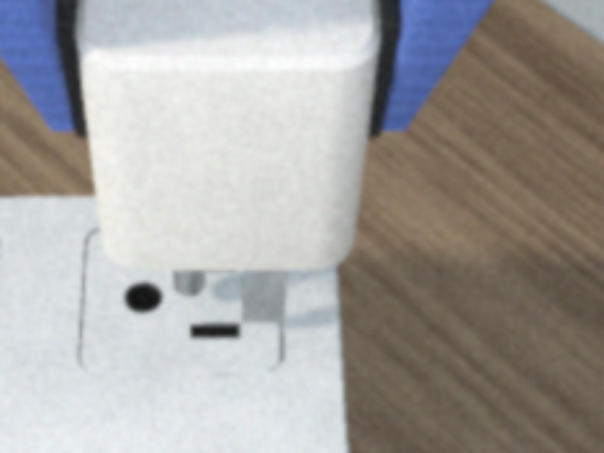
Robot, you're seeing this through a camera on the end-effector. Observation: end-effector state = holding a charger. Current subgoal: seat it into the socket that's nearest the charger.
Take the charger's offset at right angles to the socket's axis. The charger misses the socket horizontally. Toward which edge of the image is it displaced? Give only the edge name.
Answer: right
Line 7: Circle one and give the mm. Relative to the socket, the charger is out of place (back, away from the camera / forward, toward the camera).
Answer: Forward, toward the camera, 0.8 mm
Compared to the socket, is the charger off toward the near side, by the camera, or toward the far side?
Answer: Toward the near side, 0.8 mm.
